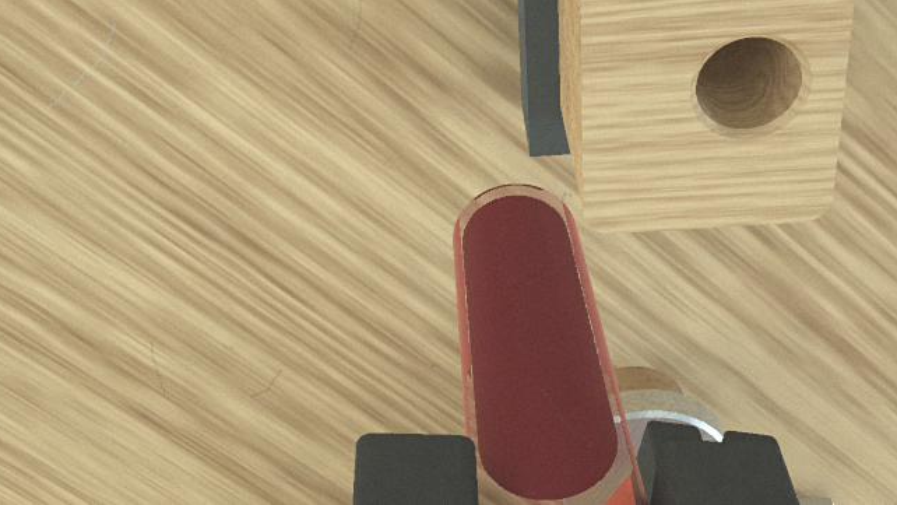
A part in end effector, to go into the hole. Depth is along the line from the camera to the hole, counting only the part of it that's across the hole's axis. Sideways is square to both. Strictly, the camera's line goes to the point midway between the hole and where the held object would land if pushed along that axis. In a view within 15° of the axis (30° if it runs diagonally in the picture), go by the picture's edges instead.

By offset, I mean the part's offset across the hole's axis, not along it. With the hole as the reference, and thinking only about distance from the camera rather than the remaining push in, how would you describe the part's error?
Closer to the camera than the target

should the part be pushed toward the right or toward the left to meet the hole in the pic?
toward the right

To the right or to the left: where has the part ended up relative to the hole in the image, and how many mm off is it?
To the left, 37 mm

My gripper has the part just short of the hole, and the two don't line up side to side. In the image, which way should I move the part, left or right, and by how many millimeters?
Right, 37 mm

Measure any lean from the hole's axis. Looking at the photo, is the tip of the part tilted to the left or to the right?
To the left.

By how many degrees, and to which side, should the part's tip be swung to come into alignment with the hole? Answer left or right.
2.1 degrees, right

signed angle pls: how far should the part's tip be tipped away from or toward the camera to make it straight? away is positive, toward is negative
-4.8°

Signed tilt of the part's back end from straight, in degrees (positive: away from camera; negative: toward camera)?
-4.8°
